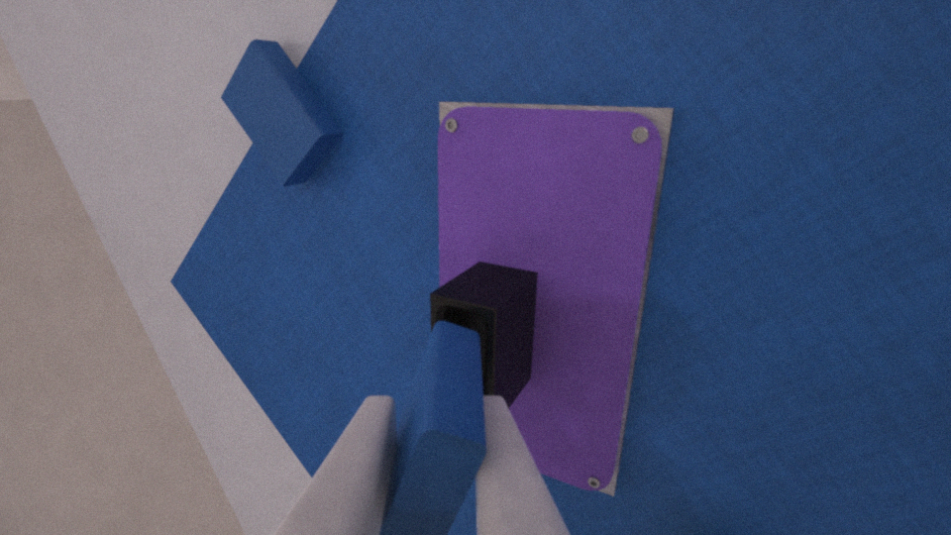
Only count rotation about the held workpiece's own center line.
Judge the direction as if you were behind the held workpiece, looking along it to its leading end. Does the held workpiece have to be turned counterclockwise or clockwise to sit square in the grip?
counterclockwise
